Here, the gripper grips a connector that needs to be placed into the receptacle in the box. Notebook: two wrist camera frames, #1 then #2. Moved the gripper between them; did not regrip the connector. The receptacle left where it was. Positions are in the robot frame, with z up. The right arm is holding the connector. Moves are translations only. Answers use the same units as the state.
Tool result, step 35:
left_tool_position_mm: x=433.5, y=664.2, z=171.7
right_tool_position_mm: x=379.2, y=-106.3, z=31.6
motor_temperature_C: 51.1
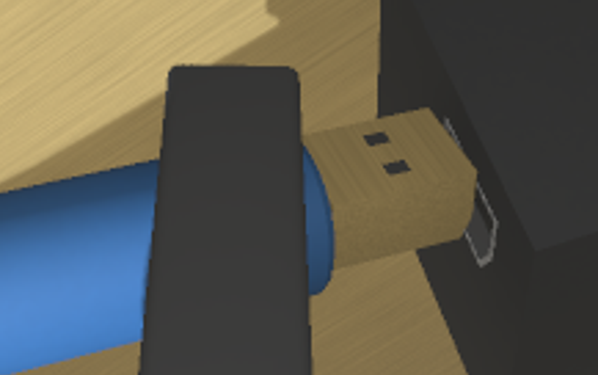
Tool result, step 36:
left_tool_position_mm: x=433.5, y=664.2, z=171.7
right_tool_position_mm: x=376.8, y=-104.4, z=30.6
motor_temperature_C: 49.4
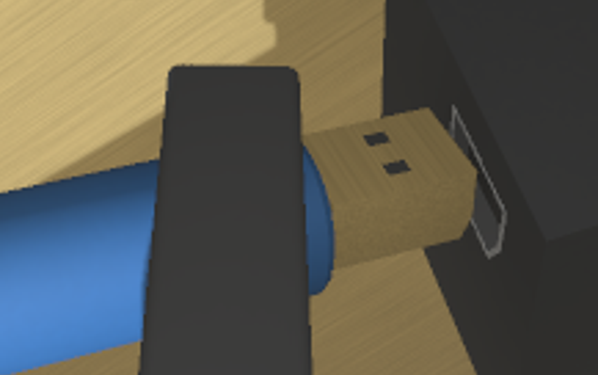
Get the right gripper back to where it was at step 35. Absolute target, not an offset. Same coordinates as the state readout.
x=379.2, y=-106.3, z=31.6
